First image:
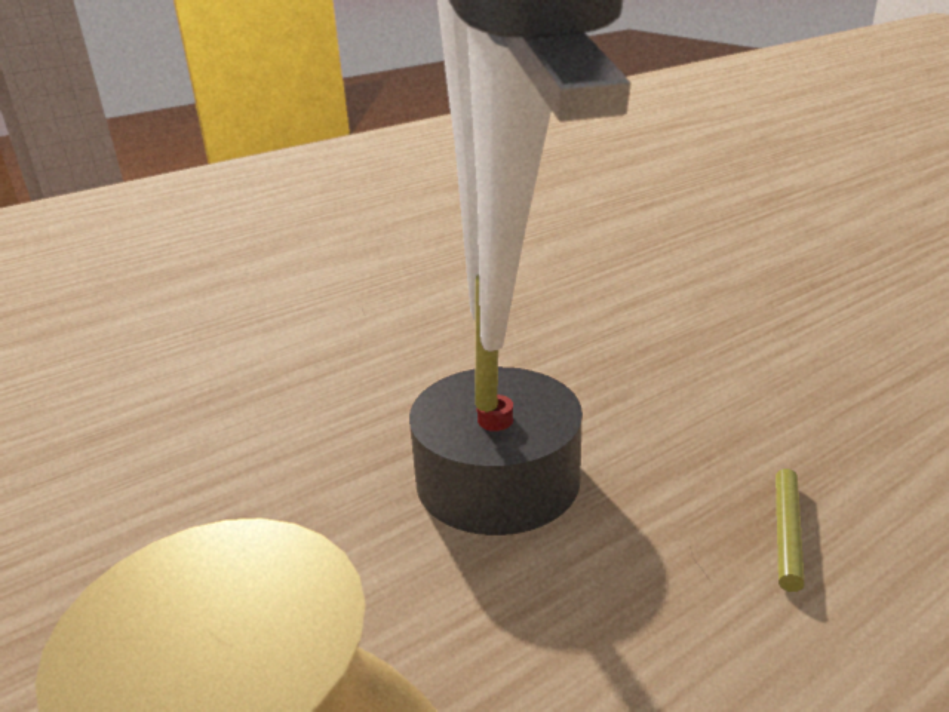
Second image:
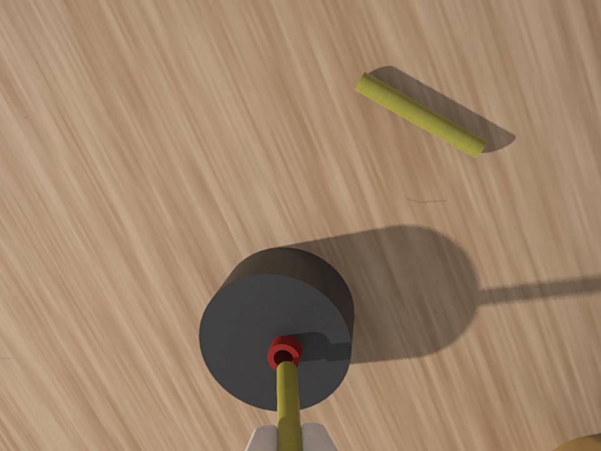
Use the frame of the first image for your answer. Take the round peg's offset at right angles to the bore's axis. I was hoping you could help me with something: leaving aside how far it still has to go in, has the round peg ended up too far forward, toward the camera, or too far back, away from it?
forward
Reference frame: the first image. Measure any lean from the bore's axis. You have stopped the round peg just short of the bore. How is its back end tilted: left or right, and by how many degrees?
Right, 2.4°
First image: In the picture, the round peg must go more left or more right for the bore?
More right
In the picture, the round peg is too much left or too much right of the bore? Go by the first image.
Too much left
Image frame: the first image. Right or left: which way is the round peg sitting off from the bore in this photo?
left
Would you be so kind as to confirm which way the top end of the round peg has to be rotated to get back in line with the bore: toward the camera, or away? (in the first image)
Away
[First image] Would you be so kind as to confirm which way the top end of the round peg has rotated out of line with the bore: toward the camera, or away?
Toward
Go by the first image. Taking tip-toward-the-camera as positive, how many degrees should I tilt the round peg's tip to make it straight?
11.1 degrees
